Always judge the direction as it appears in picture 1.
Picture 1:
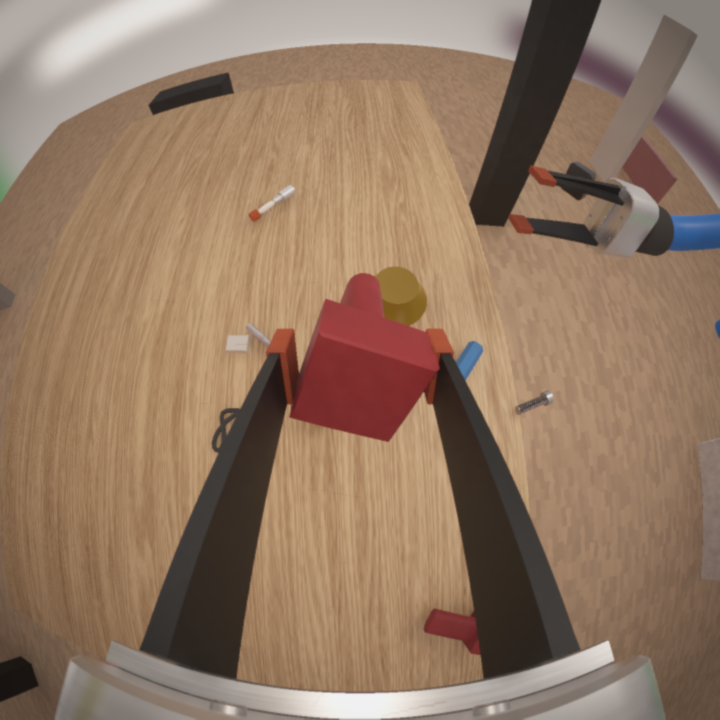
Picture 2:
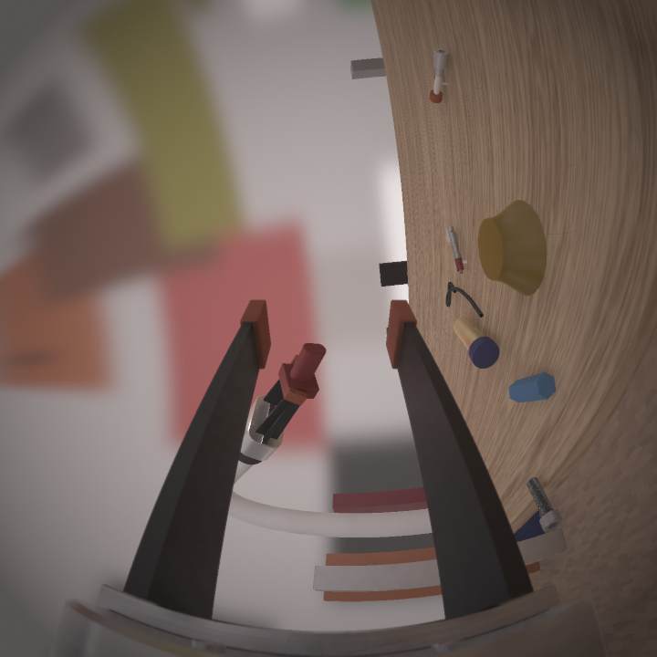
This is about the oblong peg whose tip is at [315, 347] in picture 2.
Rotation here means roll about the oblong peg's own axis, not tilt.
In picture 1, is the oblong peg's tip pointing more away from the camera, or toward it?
away
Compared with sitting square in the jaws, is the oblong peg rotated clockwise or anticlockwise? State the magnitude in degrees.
21° clockwise
